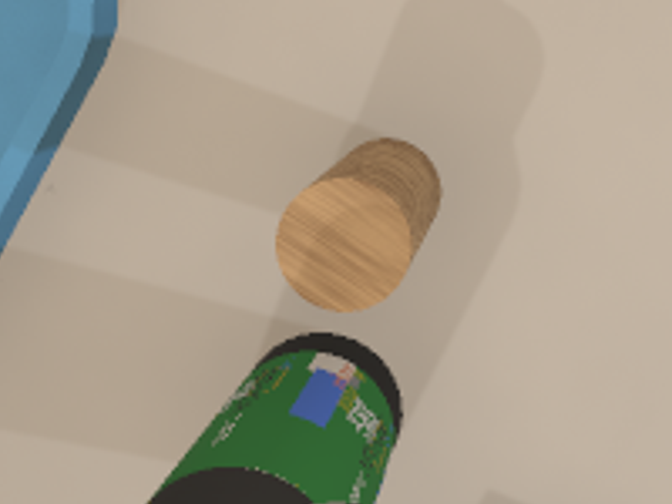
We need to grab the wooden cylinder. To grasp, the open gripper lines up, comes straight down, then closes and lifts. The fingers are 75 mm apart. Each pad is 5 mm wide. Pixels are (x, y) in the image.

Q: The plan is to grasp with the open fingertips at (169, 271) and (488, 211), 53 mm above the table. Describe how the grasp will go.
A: It's held firmly, and lifts cleanly.
